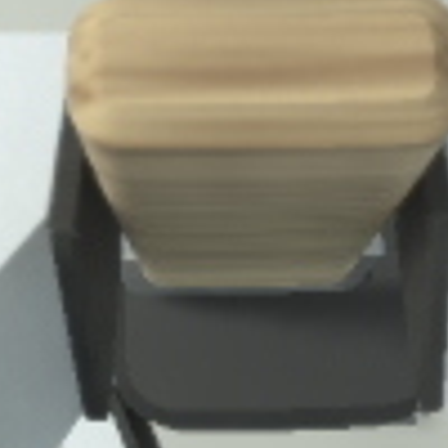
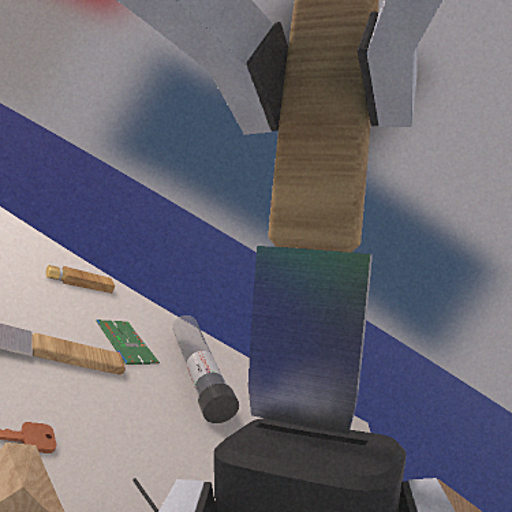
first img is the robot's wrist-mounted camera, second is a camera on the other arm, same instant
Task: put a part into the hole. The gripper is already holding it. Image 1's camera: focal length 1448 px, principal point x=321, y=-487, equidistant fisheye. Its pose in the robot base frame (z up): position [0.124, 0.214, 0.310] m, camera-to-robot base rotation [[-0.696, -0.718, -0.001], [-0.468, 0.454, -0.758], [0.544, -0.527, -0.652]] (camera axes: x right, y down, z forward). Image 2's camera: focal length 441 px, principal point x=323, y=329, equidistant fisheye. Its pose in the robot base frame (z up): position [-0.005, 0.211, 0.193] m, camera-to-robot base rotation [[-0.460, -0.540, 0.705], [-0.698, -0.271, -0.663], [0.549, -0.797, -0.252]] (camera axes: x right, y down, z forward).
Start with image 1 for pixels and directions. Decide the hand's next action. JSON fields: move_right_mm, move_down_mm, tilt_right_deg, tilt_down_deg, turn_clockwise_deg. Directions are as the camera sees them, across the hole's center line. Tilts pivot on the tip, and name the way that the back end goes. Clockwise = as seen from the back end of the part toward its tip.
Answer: {"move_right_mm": 2.1, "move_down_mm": -3.5, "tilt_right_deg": -2, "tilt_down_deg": -1, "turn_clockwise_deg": 0}
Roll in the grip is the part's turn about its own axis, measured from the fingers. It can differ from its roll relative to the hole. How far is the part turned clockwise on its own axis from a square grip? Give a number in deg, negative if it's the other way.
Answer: 0
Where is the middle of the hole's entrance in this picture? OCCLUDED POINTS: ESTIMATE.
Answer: x=258, y=266
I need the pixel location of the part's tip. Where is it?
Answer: x=240, y=288
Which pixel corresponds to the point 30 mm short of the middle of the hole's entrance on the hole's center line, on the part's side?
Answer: x=255, y=230
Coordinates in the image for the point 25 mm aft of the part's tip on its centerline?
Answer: x=243, y=266
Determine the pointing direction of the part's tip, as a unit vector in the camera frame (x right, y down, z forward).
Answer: [-0.06, 0.60, 0.80]
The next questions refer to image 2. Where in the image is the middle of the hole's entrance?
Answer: x=310, y=433
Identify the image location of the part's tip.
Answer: x=298, y=424
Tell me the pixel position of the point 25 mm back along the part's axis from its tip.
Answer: x=306, y=324
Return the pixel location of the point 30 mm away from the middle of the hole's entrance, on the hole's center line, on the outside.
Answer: x=318, y=315
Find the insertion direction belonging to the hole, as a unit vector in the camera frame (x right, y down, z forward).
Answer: [-0.06, 0.99, 0.12]
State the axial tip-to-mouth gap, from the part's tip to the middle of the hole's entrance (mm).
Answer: 3.1 mm
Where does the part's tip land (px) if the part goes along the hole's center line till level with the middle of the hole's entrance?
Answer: x=298, y=436
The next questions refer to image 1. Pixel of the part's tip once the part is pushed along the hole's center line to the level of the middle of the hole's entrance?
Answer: x=241, y=291
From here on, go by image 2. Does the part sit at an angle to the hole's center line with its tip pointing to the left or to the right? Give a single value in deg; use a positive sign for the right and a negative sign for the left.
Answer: -1
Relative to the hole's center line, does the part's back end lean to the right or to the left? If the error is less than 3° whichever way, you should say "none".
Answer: none
